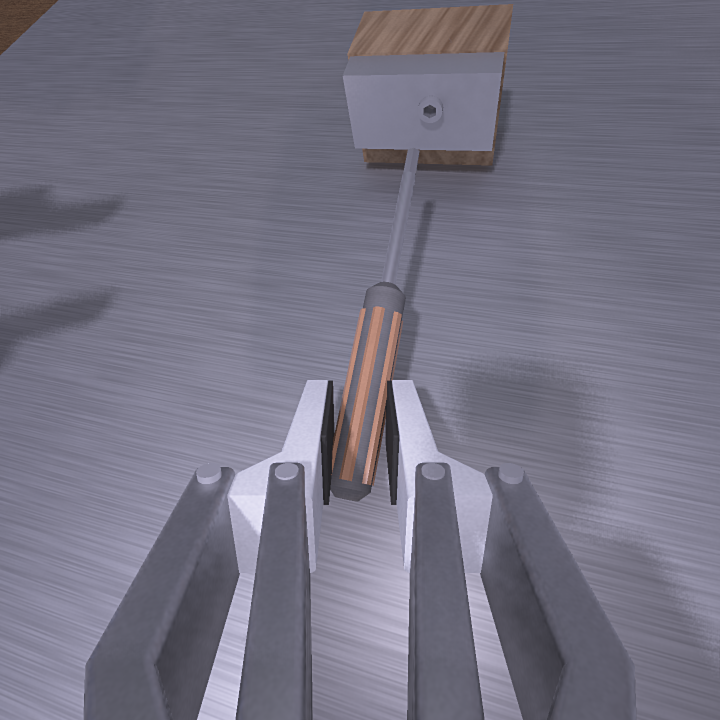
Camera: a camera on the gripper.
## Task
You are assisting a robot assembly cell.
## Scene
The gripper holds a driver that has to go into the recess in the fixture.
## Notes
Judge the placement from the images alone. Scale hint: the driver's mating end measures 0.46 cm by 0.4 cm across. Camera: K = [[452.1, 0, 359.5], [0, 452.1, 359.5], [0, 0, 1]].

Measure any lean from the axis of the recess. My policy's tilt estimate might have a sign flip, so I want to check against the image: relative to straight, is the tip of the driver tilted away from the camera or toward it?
The tip is tilted toward the camera.
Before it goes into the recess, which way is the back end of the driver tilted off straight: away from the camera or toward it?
The back end is tilted 11.4° away from the camera.
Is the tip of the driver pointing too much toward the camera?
Yes
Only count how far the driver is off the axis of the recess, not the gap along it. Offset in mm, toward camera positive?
2.5 mm
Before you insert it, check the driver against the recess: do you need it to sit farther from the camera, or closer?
Farther
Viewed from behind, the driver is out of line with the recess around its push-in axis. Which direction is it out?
Clockwise
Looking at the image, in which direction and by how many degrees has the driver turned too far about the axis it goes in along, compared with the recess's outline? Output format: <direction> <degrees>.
clockwise 7.8
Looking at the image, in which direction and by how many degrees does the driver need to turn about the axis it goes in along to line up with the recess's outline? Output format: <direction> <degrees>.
counterclockwise 7.8
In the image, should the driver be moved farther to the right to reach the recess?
Yes
